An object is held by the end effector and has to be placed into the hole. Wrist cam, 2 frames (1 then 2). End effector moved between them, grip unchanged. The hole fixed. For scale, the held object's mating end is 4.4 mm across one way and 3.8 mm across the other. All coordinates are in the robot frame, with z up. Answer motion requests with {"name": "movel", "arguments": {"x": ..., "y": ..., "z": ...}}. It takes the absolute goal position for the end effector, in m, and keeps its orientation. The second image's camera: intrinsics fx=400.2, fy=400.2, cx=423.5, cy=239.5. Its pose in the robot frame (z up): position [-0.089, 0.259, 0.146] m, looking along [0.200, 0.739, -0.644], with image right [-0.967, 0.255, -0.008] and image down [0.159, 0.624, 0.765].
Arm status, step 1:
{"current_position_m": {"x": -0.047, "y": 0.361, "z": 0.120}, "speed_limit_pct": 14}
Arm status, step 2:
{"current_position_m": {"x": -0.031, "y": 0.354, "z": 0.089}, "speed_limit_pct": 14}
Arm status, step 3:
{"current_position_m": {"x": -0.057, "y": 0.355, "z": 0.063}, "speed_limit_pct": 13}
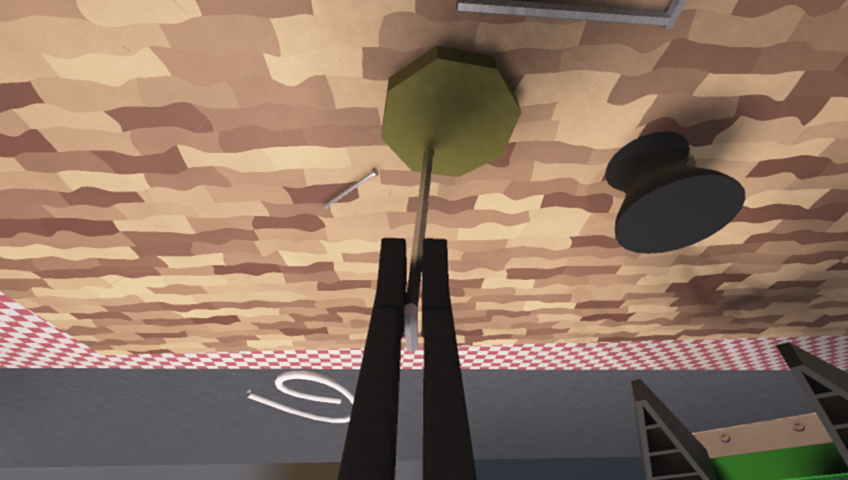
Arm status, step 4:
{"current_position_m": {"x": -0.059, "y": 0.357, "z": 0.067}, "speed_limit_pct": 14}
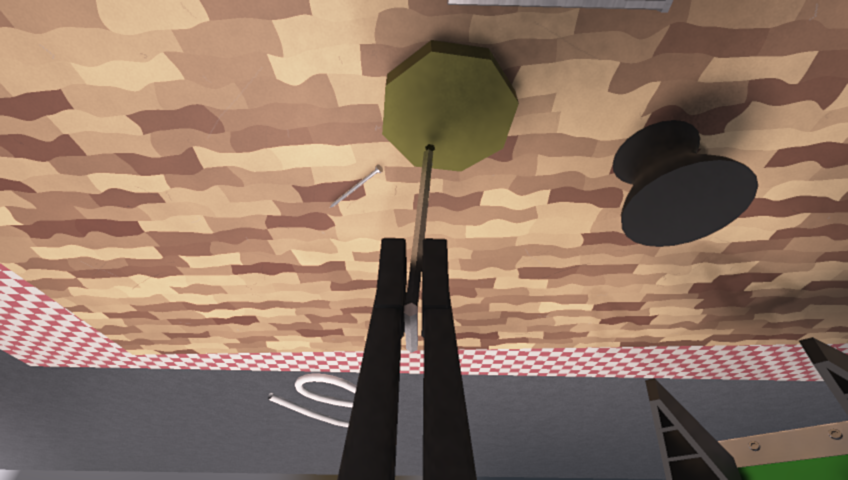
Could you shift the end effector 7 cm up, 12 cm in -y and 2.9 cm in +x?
{"name": "movel", "arguments": {"x": -0.030, "y": 0.237, "z": 0.137}}
